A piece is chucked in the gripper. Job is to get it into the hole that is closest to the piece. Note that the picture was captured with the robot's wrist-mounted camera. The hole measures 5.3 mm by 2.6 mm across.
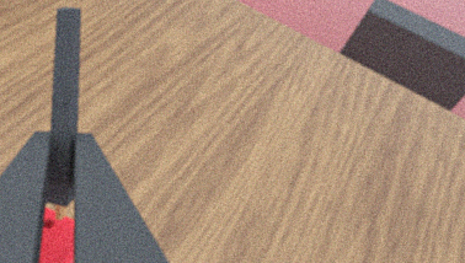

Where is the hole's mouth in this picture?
(48, 223)

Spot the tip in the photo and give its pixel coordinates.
(60, 216)

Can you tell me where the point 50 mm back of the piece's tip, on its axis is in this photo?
(68, 26)

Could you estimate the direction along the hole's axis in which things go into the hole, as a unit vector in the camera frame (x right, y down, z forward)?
[-0.32, 0.89, 0.34]

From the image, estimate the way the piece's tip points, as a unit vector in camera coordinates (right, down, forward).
[-0.05, 0.95, 0.32]

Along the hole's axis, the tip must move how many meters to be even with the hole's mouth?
0.003 m

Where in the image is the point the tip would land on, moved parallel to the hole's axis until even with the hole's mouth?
(57, 225)

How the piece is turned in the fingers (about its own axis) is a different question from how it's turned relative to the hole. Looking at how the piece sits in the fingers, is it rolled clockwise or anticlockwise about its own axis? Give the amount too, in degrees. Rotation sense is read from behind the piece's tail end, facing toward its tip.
Hard to tell from this view: probably between 46° clockwise and 14° clockwise. I'd look again from closer, or from another side.

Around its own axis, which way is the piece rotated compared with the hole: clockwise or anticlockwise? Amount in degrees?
Unclear from this view: somewhere between 10° clockwise and 22° anticlockwise. A closer look or another angle would help.

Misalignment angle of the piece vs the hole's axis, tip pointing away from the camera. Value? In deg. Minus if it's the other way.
0

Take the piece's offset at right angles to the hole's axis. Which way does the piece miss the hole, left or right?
right

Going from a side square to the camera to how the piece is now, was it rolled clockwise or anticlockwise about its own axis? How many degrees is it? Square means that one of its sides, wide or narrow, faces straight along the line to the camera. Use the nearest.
Unclear from this view: probably between 27° clockwise and 5° anticlockwise. I'd look again from closer, or from another side.

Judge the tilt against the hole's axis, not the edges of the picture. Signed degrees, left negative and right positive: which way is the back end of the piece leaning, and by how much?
-16°

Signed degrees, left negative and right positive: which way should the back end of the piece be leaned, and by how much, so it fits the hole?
+16°
